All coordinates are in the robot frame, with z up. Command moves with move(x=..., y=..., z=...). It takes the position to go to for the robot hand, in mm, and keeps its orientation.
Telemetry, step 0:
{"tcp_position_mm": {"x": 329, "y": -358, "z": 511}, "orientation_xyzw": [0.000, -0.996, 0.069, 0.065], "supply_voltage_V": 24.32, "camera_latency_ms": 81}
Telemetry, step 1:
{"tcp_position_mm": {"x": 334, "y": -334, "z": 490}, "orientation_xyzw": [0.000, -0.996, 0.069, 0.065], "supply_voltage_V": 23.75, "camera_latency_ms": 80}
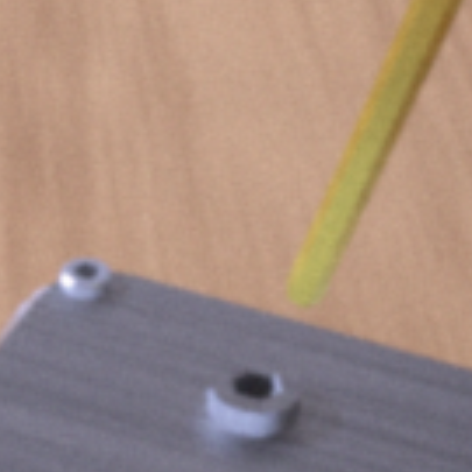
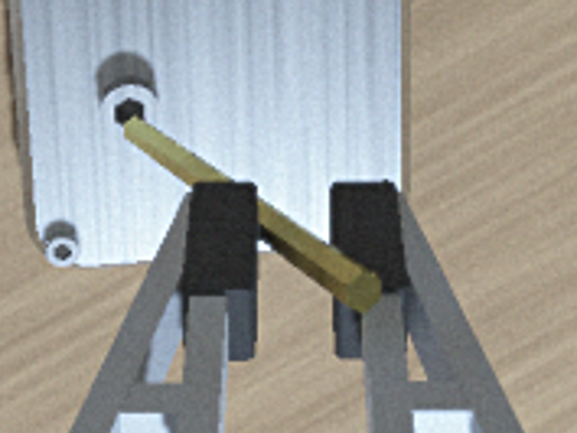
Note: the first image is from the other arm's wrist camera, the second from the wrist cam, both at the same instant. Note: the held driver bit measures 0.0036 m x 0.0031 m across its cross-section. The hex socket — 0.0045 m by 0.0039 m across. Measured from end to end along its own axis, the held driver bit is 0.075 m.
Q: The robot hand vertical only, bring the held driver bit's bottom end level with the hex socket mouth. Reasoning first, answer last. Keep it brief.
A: Now at {"x": 334, "y": -334, "z": 490}
Move by {"x": 0, "y": 0, "z": -12}
x: 334 + 0 = 334
y: -334 + 0 = -334
z: 490 - 12 = 478
Answer: move(x=334, y=-334, z=478)
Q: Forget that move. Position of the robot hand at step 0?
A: {"x": 329, "y": -358, "z": 511}
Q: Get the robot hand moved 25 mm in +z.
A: move(x=334, y=-334, z=515)
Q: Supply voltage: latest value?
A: 23.75 V
